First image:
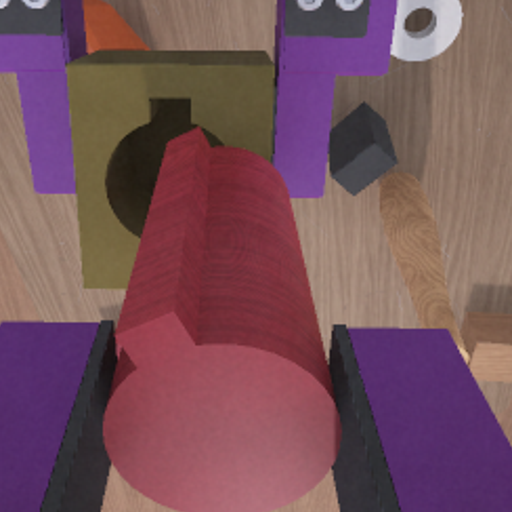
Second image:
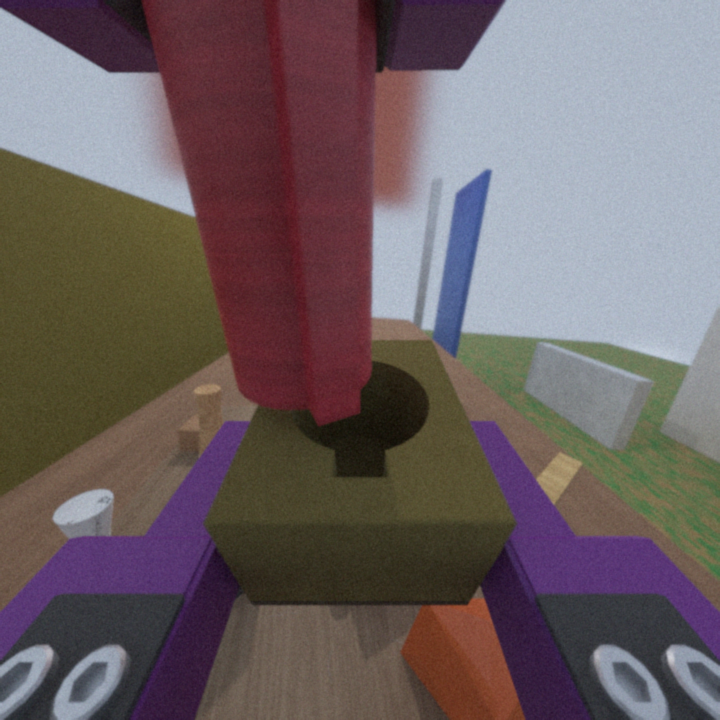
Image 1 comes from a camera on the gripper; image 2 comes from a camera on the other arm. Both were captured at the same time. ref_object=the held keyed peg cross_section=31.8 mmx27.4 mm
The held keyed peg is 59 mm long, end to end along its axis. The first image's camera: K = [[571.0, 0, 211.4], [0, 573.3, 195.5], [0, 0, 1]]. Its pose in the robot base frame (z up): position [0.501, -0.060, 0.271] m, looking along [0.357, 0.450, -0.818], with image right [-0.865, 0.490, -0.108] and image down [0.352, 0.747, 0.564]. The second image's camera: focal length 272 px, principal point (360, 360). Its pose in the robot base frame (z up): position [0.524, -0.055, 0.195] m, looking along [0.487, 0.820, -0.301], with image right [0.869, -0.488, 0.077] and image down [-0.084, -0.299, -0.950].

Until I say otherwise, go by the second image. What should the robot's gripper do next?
Swing the held keyed peg's back end 6.0 degrees towards the camera, pivoting on its leading end. Turn it 26.9 degrees clockwise, as seen from its back end. Shift the held keyed peg 0.0109 m right and 0.0045 m towards the camera. Then push it straight in.
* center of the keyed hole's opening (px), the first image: (171, 185)
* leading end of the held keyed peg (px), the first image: (224, 208)
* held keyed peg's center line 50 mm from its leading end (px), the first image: (222, 382)
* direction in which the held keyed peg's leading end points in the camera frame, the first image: [0.03, -0.43, 0.90]
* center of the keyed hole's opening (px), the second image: (360, 396)
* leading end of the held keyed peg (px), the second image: (306, 370)
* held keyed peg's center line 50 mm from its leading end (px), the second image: (269, 30)
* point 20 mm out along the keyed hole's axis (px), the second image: (360, 307)
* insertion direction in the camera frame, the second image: [0.00, 0.84, 0.54]
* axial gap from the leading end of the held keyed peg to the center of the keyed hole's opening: 0.0047 m
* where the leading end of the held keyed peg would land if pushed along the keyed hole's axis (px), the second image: (308, 387)
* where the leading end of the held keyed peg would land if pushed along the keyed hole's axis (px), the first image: (224, 200)
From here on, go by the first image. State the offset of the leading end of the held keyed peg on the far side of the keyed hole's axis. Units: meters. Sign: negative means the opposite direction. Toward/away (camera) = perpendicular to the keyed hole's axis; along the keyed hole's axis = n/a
0.0014
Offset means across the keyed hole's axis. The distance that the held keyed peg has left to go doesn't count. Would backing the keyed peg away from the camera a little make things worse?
Yes
